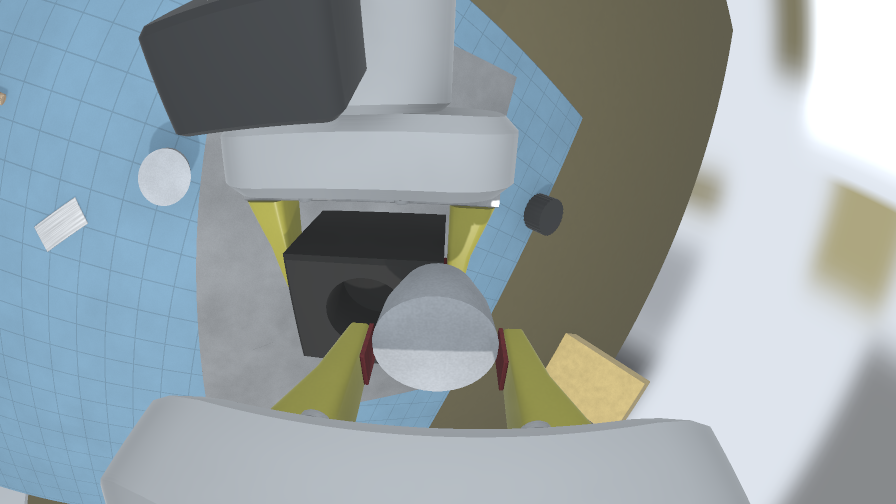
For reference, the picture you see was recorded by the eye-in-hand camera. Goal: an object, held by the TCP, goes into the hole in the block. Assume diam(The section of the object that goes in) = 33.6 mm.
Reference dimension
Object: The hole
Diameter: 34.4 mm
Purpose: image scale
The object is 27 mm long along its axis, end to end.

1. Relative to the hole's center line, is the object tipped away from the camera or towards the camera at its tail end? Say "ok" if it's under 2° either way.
ok

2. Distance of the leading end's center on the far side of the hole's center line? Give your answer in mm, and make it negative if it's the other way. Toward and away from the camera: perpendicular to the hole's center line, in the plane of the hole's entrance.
-23.7

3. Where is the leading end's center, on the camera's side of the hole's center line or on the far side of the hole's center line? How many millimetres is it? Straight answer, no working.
Camera's side, 23.7 mm

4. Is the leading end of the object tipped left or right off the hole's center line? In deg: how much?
Left, 1°

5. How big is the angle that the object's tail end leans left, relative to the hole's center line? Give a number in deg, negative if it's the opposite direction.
-1
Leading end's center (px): (437, 297)
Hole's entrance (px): (366, 315)
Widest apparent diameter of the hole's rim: 85 px
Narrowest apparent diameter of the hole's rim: 66 px
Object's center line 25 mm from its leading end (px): (435, 345)
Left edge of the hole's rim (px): (326, 304)
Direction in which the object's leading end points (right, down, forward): [0.02, -0.44, 0.90]
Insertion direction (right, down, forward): [0.02, -0.43, 0.90]
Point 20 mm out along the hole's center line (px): (355, 347)
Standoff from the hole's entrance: 11.9 mm
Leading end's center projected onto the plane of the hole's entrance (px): (438, 279)
